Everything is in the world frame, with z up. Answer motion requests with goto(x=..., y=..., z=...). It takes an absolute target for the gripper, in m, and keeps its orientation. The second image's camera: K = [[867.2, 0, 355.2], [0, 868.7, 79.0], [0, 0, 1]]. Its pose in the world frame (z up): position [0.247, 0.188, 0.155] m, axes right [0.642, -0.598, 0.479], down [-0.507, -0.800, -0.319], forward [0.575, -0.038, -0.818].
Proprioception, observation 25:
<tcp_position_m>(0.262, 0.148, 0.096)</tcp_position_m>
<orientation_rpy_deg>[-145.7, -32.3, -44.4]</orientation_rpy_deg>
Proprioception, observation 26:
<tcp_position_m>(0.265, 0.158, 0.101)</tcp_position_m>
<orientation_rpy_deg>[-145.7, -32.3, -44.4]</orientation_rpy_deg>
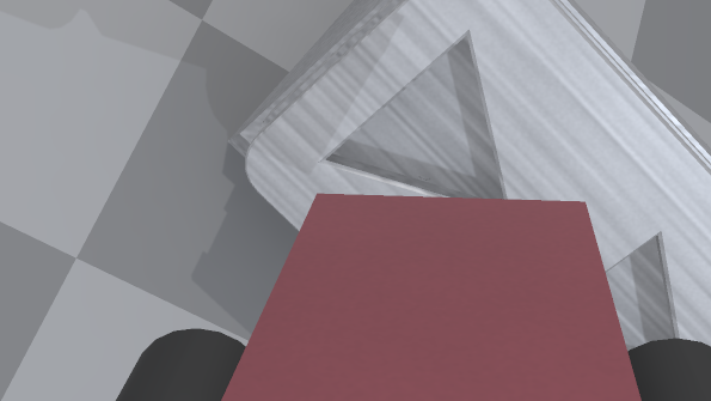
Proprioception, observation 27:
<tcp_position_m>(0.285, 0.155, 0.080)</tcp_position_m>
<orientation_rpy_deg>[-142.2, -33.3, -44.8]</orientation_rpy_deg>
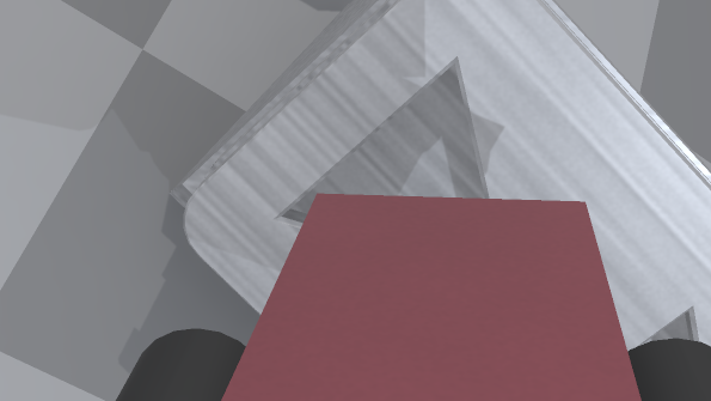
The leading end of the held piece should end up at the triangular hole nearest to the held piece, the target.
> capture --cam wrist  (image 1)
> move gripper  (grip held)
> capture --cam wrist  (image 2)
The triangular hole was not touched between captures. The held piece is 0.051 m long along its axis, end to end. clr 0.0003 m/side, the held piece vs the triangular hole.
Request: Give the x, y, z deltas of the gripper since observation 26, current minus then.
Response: (0.020, -0.003, -0.021)

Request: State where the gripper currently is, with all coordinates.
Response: (0.285, 0.155, 0.080)
